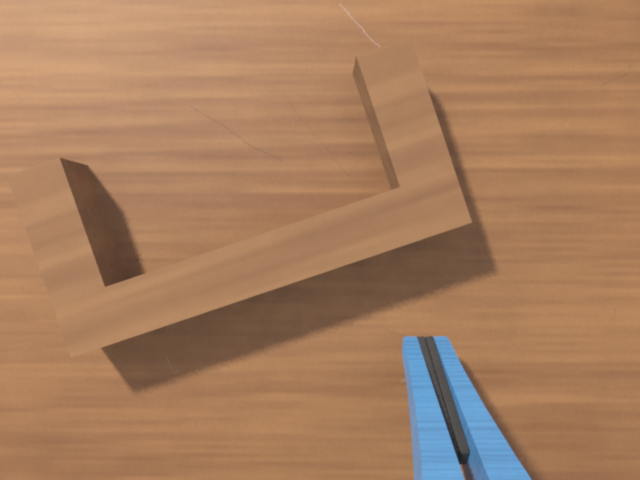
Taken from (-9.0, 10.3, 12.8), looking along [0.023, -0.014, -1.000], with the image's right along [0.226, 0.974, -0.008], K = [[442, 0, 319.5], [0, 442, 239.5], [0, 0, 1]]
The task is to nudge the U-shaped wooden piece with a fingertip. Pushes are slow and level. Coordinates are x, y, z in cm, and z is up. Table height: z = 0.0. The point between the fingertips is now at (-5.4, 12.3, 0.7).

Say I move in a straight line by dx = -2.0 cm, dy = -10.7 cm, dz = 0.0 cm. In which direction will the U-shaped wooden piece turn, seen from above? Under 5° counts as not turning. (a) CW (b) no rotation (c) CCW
b
